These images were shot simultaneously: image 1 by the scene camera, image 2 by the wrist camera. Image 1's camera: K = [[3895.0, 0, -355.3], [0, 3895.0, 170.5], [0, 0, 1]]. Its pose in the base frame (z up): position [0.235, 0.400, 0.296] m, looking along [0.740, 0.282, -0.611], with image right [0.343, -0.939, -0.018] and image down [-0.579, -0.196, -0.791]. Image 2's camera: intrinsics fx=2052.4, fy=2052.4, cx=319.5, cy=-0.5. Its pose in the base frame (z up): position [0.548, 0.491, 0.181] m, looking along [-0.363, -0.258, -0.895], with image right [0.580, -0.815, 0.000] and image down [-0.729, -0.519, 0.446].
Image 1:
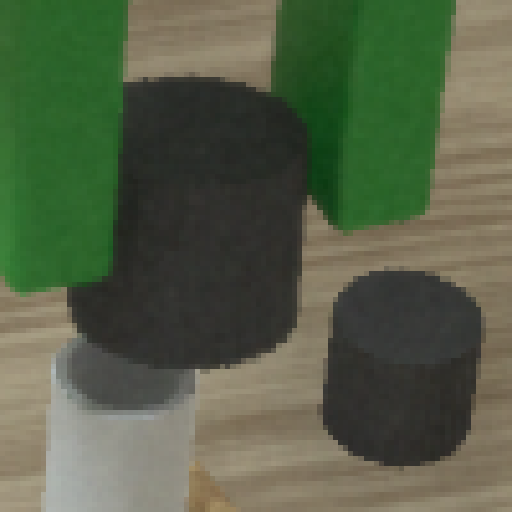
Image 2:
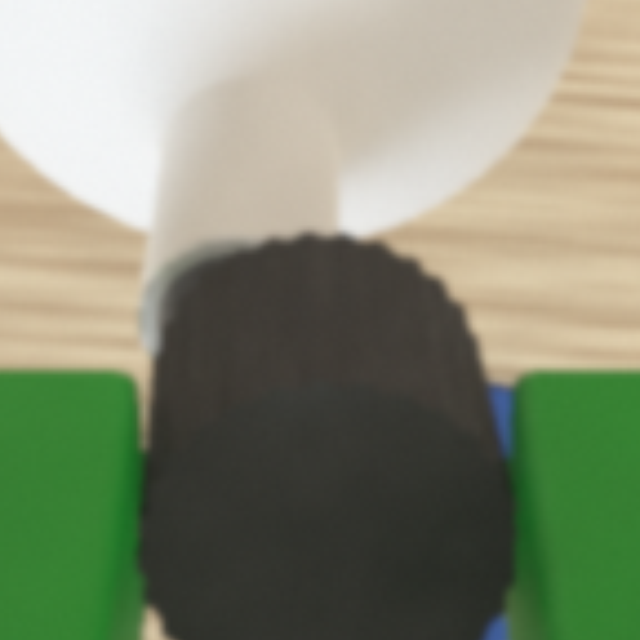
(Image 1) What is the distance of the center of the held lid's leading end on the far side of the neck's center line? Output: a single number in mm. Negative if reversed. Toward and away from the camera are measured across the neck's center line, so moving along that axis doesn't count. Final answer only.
+2

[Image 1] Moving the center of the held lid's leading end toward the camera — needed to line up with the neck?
Yes

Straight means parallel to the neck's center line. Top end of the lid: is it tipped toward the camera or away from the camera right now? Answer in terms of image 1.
away

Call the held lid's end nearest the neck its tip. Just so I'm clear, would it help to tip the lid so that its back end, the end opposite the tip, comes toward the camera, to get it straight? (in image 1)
Yes

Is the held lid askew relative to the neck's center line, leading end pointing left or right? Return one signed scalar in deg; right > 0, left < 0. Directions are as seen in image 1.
+1

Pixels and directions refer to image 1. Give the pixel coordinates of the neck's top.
(125, 370)

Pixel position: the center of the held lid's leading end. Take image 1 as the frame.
(181, 309)

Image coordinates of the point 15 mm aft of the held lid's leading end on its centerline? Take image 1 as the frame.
(190, 155)

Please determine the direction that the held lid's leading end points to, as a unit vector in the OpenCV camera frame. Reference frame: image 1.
[0.02, 0.87, 0.49]

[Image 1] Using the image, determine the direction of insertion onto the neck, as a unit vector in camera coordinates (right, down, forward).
[0.02, 0.79, 0.61]

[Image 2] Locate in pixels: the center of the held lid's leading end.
(317, 382)

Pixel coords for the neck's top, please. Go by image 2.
(239, 323)

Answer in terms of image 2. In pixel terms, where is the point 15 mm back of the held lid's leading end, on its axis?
(327, 526)

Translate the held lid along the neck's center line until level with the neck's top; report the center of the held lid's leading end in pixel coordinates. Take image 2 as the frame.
(317, 325)

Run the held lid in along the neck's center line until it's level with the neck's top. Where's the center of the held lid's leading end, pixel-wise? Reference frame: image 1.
(177, 361)

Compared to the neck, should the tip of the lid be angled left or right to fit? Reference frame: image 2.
Right.

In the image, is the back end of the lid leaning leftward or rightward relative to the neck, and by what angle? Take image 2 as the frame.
Rightward, 2°
